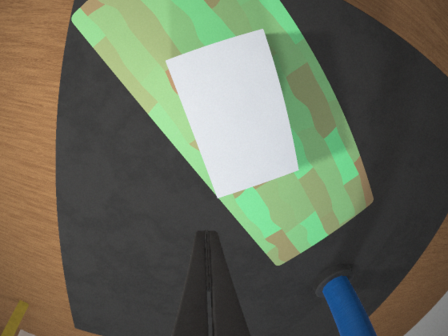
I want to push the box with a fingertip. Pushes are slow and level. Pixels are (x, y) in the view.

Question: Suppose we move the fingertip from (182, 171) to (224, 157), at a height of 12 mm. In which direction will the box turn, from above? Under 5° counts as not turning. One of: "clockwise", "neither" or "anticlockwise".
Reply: anticlockwise
